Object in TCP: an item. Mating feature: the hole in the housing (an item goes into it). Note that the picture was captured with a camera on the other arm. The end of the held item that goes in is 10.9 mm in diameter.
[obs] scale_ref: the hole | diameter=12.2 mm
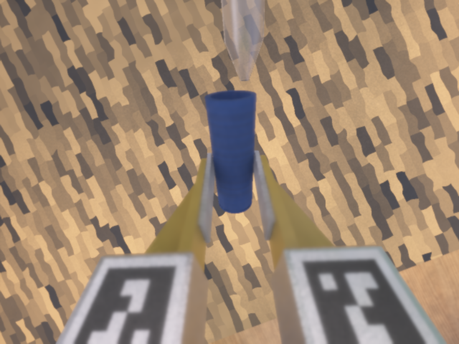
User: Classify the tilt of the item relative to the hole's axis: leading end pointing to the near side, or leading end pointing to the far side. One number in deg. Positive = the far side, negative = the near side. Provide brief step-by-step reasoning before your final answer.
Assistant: If it were straight, the item would be seen about 83° from end-on
It's seen about 85° from end-on
Its rear end leans 85 - 83 = 2° to the far side, so its leading end points to the near side
So: -2
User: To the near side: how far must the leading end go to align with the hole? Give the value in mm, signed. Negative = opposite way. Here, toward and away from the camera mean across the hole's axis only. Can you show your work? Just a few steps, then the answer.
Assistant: Leading end at x=244, y=80, hole at x=230, y=95
Gap along the axis ≈ 2.9 mm
Pushed straight in, it lands at x=244, y=90
Its miss has a component of 3.6 px to the far side
Scale that way ≈ 0.63 px/mm
Offset = 3.6 / 0.63 = 5.7 mm
So: 5.7
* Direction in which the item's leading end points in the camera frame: [0.08, 0.82, 0.56]
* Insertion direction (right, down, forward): [0.05, 0.81, 0.58]
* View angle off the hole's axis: 79°
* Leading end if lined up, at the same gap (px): x=230, y=84
